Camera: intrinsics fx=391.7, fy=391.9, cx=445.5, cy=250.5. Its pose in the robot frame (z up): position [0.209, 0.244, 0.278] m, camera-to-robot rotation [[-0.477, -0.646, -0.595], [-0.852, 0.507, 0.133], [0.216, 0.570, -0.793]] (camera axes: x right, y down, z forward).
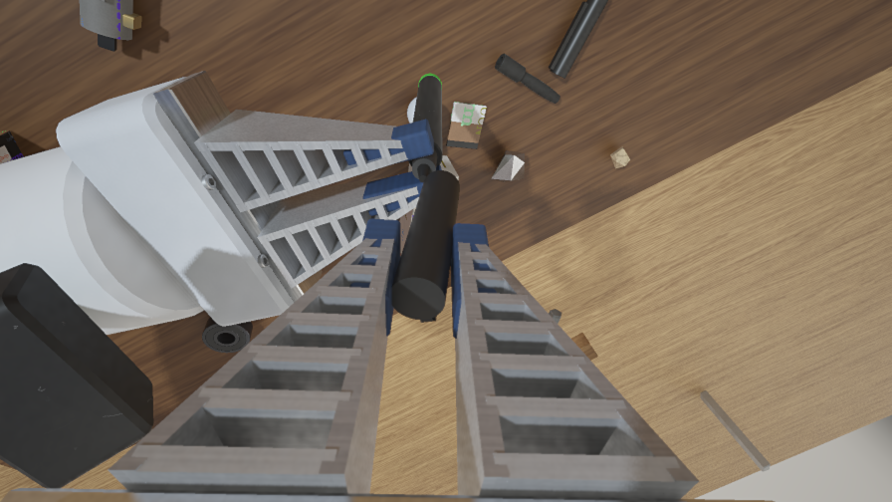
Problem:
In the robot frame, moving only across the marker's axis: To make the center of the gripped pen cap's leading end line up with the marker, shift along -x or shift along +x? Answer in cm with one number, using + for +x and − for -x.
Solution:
0.5
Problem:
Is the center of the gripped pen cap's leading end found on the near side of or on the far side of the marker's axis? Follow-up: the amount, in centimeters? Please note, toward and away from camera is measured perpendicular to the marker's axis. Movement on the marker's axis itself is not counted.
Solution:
0.2 cm to the far side
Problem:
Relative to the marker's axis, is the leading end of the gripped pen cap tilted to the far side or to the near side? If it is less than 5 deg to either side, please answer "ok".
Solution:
ok
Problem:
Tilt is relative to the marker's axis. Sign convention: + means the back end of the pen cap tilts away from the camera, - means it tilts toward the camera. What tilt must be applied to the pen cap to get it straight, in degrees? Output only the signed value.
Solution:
+2
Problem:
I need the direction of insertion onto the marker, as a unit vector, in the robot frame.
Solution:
[-0.08, -0.19, -0.98]
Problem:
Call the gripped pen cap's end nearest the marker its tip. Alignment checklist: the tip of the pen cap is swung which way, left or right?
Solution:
right
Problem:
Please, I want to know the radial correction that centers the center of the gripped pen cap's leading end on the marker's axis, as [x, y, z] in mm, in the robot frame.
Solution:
[4.8, 4.2, -1.2]
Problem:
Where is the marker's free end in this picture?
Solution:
(423, 179)
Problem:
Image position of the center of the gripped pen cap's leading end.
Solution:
(441, 187)
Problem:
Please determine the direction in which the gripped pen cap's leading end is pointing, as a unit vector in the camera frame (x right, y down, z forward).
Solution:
[0.09, -0.57, 0.81]
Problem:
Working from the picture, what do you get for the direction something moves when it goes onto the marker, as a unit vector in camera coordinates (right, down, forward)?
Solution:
[-0.01, -0.61, 0.80]
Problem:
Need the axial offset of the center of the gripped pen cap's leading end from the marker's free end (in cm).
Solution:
0.2
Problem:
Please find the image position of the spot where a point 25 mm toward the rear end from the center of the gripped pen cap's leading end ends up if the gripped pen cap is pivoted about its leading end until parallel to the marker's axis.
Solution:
(441, 229)
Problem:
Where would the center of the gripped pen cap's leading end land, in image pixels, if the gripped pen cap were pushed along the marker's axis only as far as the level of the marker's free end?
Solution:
(441, 184)
